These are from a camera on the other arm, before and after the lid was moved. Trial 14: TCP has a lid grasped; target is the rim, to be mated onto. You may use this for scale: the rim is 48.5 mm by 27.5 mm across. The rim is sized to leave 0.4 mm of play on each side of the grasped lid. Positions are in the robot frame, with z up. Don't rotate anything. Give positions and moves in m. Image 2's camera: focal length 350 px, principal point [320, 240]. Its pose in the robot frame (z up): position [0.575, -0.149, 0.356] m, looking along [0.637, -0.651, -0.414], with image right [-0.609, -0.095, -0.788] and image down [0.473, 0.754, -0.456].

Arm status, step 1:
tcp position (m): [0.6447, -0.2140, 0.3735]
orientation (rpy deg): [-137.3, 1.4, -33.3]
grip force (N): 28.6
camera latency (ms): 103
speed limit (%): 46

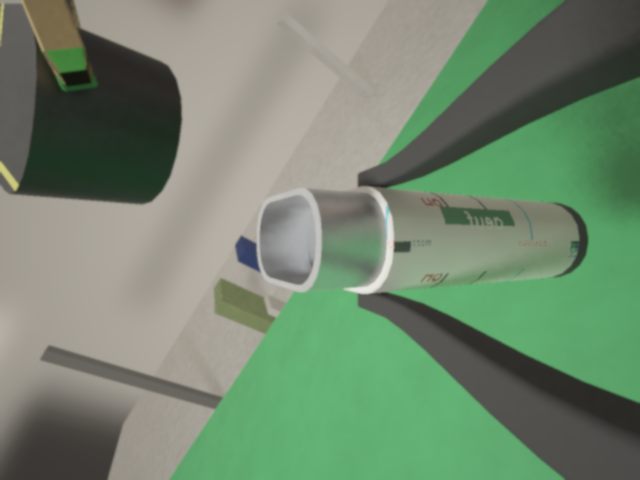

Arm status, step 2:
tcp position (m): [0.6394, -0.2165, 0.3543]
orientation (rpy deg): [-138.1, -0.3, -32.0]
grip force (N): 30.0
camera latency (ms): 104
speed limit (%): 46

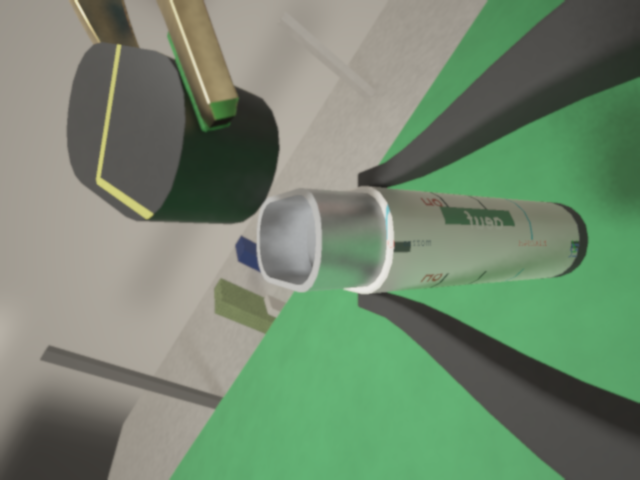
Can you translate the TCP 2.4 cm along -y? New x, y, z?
[0.6394, -0.2405, 0.3543]
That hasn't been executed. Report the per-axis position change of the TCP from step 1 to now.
[-0.0053, -0.0025, -0.0192]
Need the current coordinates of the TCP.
[0.6394, -0.2165, 0.3543]
